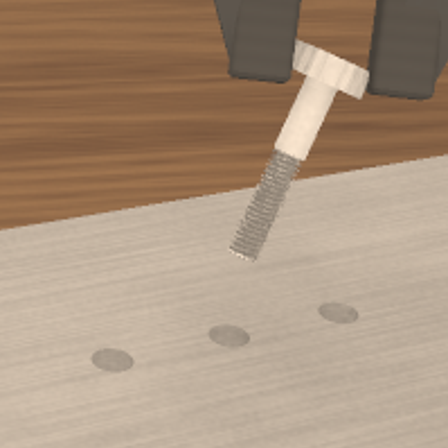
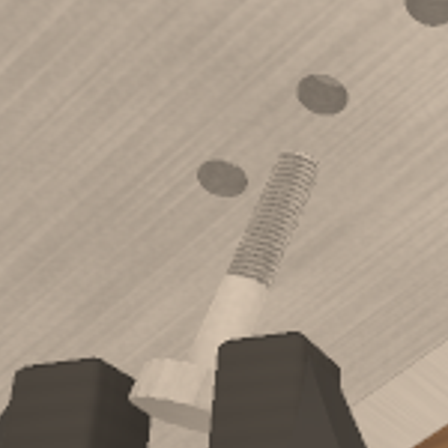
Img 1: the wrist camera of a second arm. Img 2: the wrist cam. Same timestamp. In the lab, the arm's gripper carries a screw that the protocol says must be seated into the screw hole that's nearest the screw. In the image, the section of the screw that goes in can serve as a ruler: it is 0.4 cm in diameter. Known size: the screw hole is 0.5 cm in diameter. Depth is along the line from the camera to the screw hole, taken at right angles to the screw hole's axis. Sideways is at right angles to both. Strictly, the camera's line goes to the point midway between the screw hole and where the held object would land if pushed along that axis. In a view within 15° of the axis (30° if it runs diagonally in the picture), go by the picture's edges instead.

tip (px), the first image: [241, 255]
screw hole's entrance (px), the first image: [229, 335]
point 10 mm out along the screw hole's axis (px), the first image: [239, 263]
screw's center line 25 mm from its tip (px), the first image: [332, 59]
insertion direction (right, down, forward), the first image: [-0.08, 0.87, 0.49]
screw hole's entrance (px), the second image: [322, 95]
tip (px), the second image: [300, 161]
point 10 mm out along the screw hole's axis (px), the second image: [301, 151]
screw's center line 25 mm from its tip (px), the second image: [189, 412]
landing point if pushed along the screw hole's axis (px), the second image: [322, 100]
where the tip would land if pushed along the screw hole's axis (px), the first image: [230, 333]
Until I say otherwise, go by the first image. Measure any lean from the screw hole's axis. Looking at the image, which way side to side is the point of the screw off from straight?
Left
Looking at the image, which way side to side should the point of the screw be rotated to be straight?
Right
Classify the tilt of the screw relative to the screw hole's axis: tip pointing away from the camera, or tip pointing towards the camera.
towards
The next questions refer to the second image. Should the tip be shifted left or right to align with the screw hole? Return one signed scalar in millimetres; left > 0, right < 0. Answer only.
0.2
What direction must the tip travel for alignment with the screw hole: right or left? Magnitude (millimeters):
left, 0.2 mm
